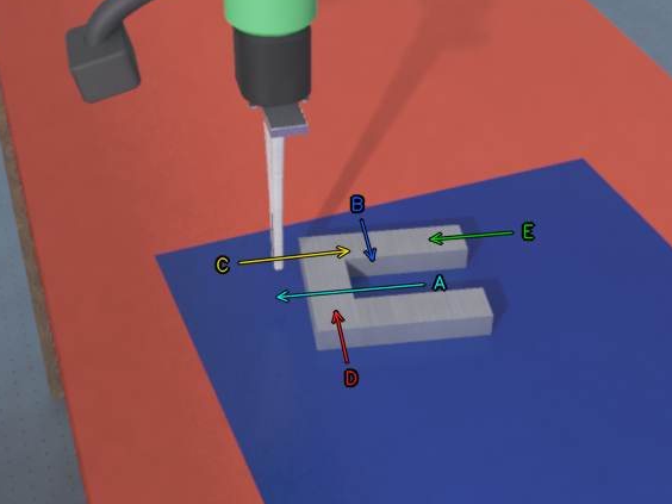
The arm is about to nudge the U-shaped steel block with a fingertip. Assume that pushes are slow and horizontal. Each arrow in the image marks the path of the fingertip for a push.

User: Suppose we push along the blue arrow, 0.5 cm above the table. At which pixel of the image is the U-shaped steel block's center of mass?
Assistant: (381, 285)

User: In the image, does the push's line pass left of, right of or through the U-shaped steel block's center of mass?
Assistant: Through it

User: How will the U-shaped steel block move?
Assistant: It slides along with almost no turn.
